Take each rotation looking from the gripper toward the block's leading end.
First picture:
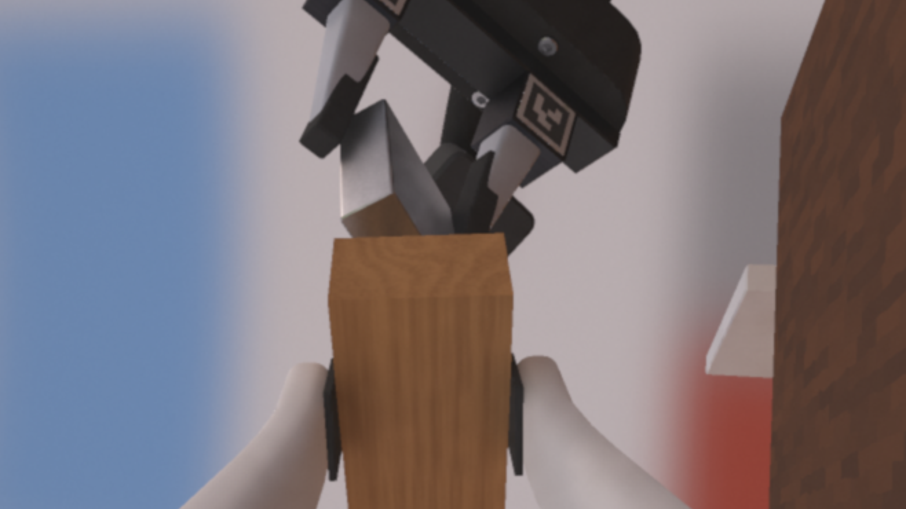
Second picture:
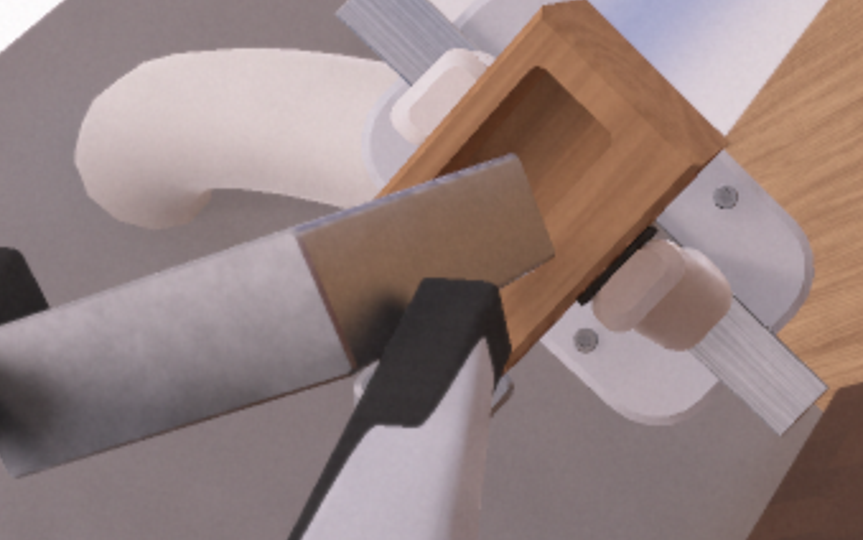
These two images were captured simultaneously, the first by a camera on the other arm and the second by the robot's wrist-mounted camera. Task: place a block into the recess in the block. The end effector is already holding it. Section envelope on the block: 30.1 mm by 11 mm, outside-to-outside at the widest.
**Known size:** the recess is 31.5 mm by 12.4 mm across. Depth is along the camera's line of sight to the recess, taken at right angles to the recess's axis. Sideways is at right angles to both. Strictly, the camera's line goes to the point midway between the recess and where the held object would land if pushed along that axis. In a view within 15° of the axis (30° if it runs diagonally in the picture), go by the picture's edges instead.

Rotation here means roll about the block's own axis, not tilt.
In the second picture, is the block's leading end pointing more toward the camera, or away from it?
away
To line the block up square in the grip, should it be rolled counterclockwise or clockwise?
clockwise
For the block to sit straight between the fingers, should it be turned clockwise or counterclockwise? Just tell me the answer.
clockwise
